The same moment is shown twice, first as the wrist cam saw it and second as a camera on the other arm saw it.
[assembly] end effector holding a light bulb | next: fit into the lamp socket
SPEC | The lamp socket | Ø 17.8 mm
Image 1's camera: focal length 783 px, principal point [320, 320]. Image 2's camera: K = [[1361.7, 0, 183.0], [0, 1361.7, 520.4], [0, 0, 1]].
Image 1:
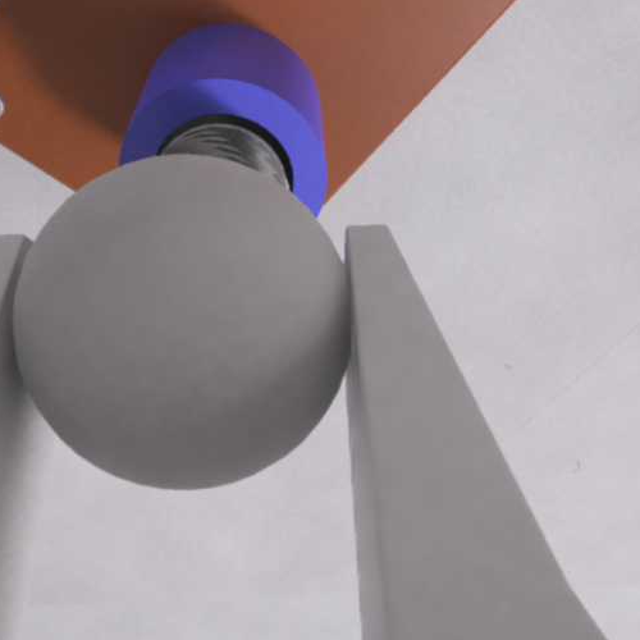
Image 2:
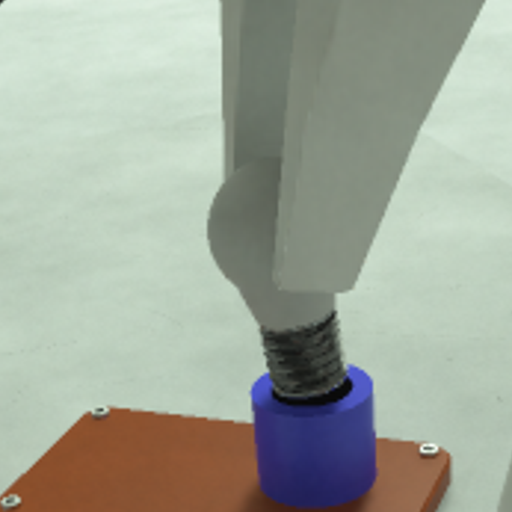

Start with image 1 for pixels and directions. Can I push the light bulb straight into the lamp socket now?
Not yet. Tilt the light bulb's rear end 8 deg away from the viewer, pivoting on its leading end. Then guide it straight in.
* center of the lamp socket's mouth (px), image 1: [223, 180]
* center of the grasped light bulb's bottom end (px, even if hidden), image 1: [221, 187]
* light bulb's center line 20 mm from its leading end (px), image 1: [206, 251]
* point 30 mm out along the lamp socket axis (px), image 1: [204, 322]
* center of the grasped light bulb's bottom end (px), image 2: [310, 379]
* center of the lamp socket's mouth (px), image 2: [311, 387]
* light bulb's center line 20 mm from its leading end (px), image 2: [292, 295]
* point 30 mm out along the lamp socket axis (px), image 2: [302, 255]
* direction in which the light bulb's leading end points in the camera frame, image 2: [0.24, 0.80, 0.55]
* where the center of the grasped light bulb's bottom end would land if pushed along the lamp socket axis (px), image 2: [311, 388]
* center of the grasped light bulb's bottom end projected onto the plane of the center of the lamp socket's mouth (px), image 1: [222, 179]
